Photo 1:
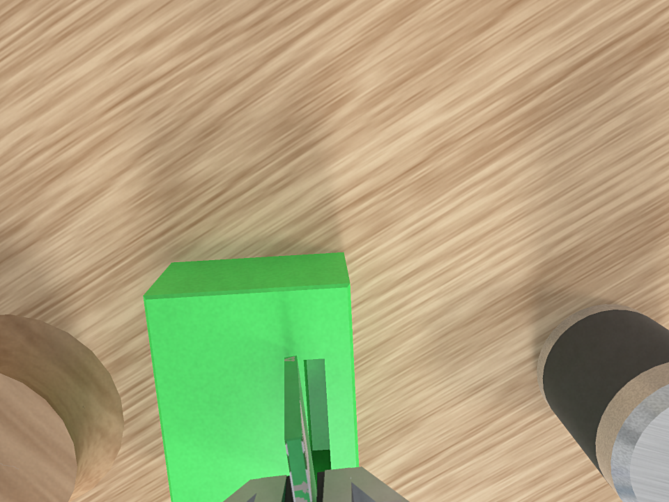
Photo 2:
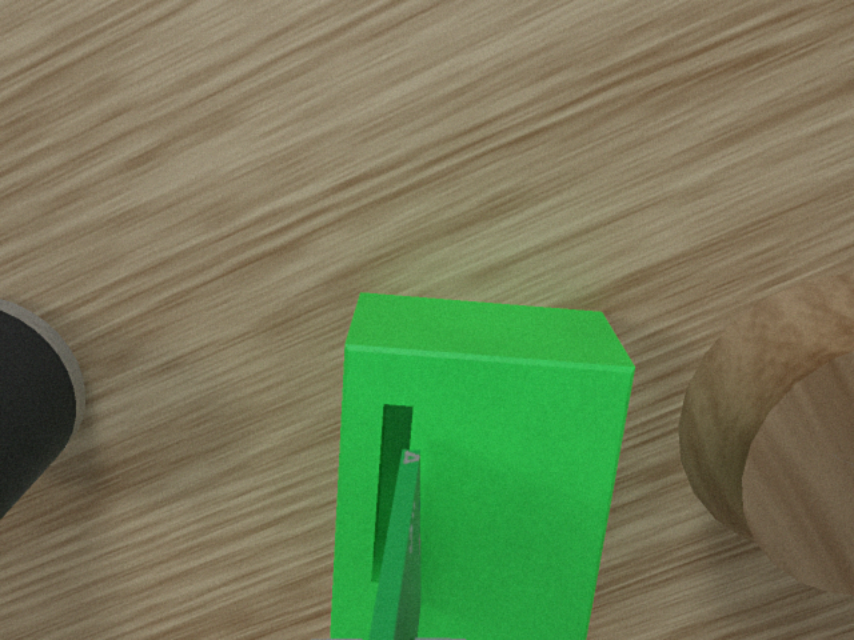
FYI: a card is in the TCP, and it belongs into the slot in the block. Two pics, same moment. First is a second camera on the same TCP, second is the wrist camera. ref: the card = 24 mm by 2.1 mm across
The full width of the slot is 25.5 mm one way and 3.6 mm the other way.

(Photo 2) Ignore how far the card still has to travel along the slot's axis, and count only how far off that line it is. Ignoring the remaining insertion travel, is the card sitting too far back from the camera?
Yes.
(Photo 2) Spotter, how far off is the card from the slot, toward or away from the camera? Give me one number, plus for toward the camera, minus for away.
-2.5 mm
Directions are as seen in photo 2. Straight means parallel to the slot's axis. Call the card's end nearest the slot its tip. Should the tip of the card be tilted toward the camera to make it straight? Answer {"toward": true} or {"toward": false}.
{"toward": false}
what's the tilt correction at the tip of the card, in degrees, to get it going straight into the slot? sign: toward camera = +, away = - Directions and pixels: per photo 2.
-6.7°
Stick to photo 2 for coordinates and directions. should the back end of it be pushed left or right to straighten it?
right
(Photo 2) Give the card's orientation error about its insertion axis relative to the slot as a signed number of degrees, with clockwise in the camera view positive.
-4.3°
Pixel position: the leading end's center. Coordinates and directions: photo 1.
[300, 424]
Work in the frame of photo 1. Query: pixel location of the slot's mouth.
[318, 426]
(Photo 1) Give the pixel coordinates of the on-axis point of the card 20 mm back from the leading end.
[304, 483]
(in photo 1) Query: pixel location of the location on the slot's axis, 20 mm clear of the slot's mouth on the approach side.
[319, 499]
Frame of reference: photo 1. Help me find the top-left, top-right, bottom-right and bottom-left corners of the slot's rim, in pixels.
[303, 359], [324, 358], [332, 488], [312, 490]
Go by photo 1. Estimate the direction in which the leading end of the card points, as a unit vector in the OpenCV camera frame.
[-0.08, -0.12, 0.99]
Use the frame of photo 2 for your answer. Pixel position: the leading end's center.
[412, 530]
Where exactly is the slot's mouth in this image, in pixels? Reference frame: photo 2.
[391, 497]
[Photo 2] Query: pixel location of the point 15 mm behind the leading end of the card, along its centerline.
[399, 622]
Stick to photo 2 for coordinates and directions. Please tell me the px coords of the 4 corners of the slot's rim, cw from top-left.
[383, 403], [413, 406], [398, 584], [371, 581]
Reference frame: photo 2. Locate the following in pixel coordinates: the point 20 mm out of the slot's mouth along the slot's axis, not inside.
[381, 599]
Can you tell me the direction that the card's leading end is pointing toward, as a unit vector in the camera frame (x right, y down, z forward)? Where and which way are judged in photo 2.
[0.08, -0.44, 0.89]
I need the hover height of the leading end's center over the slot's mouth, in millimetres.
3.2 mm
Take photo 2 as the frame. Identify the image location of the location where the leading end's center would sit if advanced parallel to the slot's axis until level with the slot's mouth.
[412, 516]
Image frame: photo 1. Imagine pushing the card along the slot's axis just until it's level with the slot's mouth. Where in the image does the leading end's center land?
[301, 414]
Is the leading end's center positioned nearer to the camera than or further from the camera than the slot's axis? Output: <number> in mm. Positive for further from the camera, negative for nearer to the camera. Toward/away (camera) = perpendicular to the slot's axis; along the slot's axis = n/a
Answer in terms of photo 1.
-2.3
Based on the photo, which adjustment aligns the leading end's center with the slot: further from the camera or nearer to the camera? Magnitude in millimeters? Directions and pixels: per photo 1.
Further, 2.3 mm
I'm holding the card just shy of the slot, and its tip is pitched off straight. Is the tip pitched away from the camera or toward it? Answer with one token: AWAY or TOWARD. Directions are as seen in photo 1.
AWAY
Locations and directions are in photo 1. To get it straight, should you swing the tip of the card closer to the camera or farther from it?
closer
